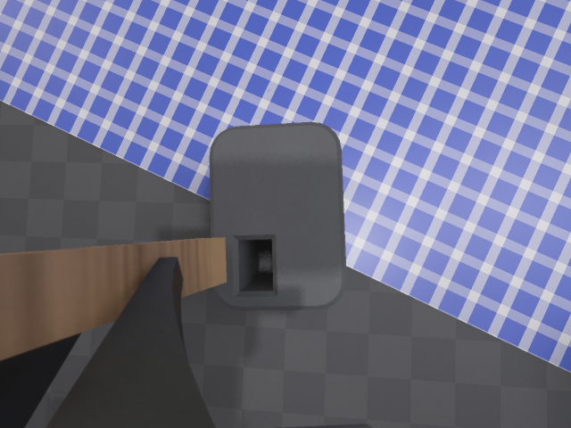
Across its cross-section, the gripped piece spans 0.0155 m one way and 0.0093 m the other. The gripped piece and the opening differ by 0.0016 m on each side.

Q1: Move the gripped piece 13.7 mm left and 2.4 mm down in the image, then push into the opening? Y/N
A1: No. That move goes the wrong way. Swing the gripped piece's tail end 14° right, pivoting on its tip. Move the gripped piece 13.7 mm right and 2.4 mm down in the image. Then slide it straight in.
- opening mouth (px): (254, 265)
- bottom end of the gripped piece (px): (214, 259)
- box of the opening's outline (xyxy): [237, 239, 272, 292]
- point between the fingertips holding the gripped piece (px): (135, 268)
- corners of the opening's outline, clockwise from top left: (237, 240), (271, 239), (272, 291), (238, 292)
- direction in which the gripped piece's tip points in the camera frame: [0.33, 0.03, 0.94]
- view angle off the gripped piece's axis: 32°
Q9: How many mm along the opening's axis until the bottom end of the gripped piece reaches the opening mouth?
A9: Unclear from nearly end-on: probably 0 to 9 mm. A side view would settle it.
